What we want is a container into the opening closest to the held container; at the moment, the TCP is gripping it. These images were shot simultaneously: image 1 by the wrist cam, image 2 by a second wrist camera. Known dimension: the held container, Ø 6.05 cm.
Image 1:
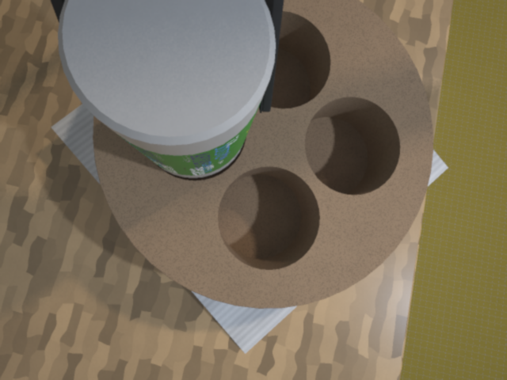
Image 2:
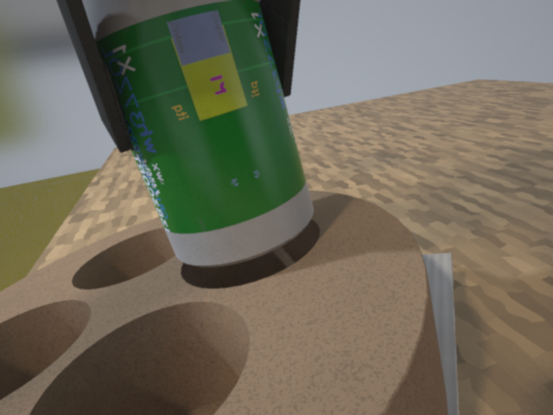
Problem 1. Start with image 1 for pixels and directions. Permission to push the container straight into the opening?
Yes. It's lined up and straight, so push it straight in.

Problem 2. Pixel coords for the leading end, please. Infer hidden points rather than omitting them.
[193, 125]

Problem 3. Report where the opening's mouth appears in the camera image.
[194, 128]

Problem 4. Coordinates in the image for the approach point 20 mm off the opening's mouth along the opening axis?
[192, 120]

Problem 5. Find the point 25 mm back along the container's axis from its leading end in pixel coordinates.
[190, 113]

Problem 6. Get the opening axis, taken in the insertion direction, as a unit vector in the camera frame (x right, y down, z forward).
[-0.11, 0.05, 0.99]

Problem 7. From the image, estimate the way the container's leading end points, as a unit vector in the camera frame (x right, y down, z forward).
[-0.12, 0.06, 0.99]

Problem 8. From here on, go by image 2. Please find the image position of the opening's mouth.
[250, 246]

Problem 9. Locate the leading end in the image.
[245, 230]

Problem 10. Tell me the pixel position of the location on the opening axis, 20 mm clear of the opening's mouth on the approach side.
[235, 204]

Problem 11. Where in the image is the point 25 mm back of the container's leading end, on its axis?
[227, 175]

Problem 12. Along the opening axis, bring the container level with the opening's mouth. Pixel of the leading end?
[250, 245]

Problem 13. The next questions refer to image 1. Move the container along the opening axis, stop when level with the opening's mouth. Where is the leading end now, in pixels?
[194, 128]
